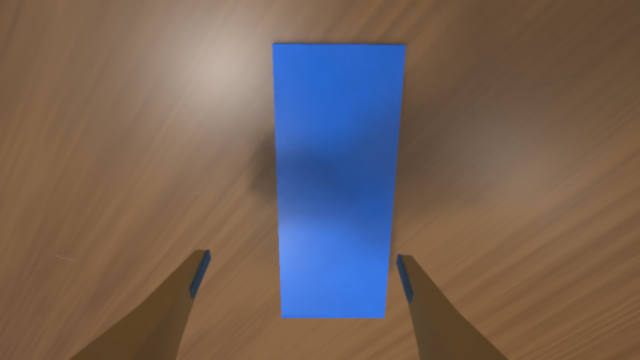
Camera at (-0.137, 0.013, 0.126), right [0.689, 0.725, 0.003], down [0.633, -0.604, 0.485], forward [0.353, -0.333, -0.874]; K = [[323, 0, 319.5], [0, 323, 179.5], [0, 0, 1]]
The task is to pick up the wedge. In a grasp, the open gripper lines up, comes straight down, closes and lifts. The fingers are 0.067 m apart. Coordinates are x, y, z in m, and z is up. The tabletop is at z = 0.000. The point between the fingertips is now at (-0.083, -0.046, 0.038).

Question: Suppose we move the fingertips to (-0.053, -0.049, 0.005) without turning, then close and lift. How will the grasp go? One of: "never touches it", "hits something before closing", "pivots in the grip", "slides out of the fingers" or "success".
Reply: success
